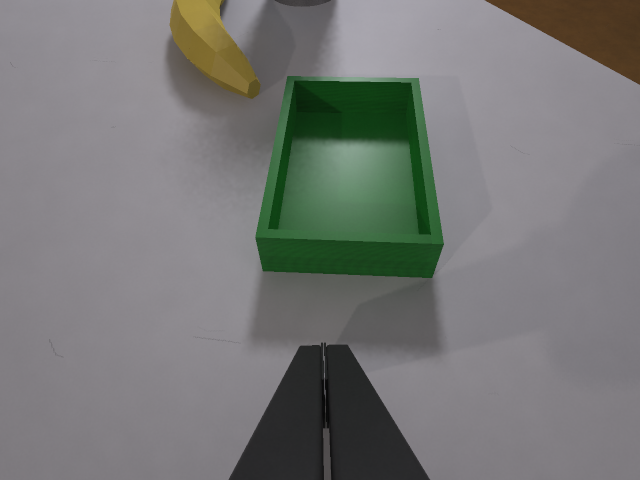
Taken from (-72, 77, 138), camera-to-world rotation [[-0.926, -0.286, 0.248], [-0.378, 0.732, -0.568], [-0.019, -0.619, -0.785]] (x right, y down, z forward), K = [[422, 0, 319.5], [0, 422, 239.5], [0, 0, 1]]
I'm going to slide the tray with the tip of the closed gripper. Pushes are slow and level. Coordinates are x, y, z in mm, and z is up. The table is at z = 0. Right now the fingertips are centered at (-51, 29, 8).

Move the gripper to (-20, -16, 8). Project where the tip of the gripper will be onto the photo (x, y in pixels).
(294, 235)

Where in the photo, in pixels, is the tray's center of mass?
(349, 169)

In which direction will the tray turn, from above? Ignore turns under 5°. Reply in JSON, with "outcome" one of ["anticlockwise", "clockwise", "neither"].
{"outcome": "clockwise"}

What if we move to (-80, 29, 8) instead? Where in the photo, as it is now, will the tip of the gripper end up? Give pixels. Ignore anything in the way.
(413, 398)

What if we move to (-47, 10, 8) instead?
(333, 311)
